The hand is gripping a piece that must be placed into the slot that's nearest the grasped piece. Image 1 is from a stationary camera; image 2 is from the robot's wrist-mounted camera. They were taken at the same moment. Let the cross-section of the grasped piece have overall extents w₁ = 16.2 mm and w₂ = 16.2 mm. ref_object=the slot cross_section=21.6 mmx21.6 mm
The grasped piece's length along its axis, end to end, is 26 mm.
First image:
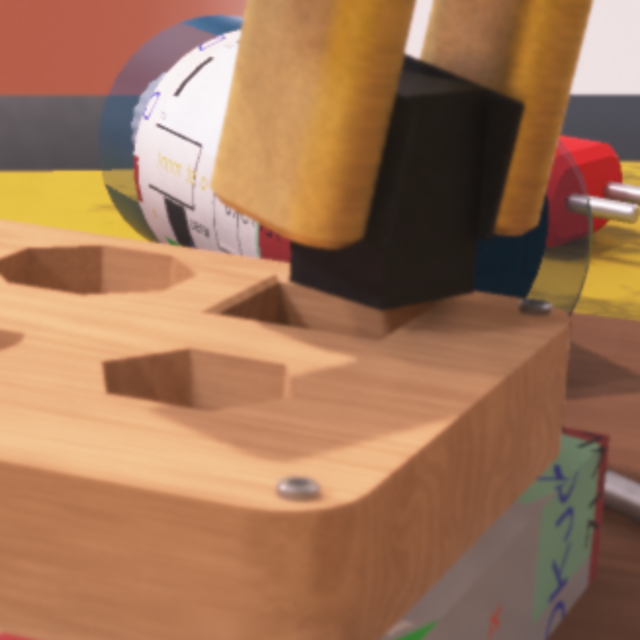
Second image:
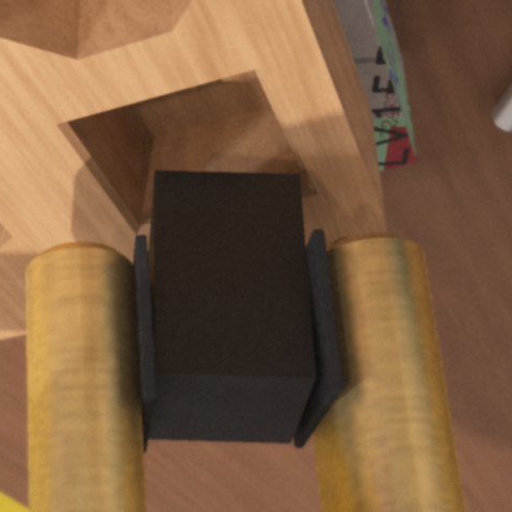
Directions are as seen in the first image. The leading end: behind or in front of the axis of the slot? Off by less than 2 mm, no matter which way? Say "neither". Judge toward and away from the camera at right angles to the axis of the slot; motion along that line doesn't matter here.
neither
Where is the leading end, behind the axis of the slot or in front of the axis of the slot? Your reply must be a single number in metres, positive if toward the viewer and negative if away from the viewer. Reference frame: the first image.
0.002
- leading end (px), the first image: (381, 287)
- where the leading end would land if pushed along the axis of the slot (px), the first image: (379, 312)
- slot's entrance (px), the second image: (191, 160)
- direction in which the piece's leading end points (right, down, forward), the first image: [-0.07, 0.97, 0.24]
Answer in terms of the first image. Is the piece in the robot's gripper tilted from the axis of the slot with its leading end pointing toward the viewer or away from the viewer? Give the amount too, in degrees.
0°
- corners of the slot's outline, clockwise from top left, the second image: (66, 127), (254, 75), (309, 192), (140, 231)
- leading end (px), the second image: (220, 214)
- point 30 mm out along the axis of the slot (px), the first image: (339, 65)
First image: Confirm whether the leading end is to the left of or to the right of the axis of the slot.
right
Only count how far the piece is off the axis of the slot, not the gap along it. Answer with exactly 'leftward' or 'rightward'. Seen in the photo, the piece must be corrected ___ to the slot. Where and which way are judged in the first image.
leftward
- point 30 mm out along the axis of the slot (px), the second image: (195, 396)
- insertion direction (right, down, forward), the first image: [-0.07, 0.97, 0.24]
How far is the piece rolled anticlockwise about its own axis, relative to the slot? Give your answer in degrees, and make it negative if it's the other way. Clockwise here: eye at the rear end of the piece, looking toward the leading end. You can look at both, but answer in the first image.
-24
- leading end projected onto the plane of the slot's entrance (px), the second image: (219, 192)
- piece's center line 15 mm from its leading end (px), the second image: (223, 324)
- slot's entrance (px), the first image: (325, 305)
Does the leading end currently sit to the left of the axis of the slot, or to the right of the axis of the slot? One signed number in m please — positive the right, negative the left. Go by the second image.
0.003
